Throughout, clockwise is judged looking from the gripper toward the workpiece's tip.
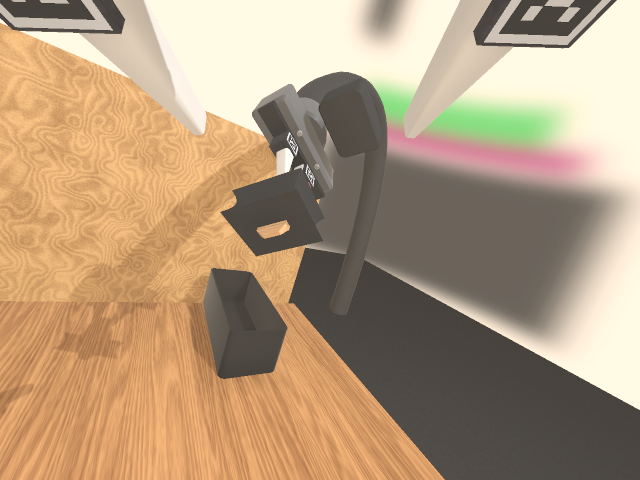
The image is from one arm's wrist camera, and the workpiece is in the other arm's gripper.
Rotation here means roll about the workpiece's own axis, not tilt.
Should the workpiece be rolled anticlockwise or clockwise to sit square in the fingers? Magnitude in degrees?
Clockwise, 5°
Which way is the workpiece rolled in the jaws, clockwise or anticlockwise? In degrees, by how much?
Anticlockwise, 5°
